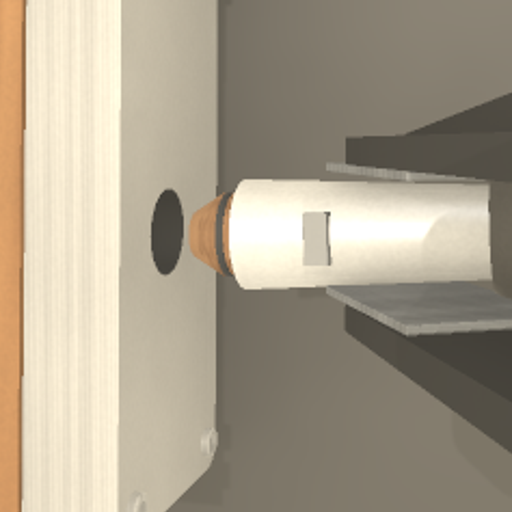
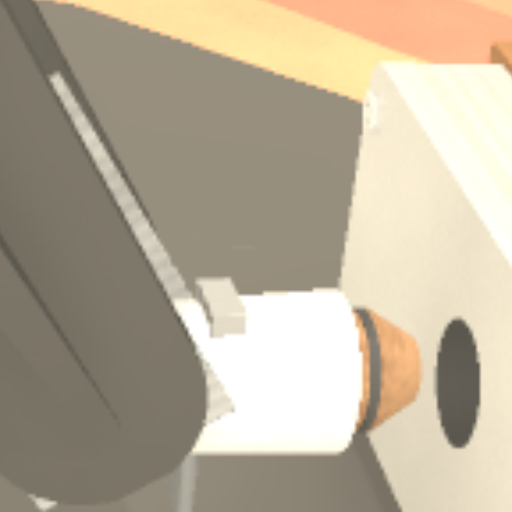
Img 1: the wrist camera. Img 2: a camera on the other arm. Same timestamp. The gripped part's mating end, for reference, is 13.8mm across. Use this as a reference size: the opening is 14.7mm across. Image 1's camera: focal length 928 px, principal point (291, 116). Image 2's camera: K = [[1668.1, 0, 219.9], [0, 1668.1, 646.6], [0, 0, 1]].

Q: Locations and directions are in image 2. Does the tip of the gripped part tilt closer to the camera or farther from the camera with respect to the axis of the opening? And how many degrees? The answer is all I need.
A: 3° farther
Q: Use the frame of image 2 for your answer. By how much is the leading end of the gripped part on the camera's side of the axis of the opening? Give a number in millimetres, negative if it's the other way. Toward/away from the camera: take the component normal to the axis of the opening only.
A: 1.1
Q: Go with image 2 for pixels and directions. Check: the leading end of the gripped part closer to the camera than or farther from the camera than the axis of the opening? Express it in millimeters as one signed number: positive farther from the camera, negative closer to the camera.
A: -1.1
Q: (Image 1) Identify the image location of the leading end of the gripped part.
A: (197, 234)
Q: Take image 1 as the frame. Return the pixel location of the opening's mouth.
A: (167, 231)
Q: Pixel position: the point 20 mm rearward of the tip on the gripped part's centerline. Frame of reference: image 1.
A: (313, 233)
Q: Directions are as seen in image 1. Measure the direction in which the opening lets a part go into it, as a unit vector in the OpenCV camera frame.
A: [-0.97, 0.00, 0.25]
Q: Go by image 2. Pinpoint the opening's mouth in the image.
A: (457, 383)
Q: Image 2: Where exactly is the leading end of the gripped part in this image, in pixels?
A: (408, 369)
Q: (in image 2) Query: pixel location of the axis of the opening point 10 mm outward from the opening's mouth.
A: (372, 386)
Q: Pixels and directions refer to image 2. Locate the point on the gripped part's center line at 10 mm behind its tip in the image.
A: (323, 372)
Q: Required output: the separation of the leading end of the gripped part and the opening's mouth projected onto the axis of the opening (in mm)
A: 6.1
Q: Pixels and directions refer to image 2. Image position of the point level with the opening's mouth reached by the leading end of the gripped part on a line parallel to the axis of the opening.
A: (460, 367)
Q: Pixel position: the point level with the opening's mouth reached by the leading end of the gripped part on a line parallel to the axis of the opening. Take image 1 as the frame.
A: (163, 233)
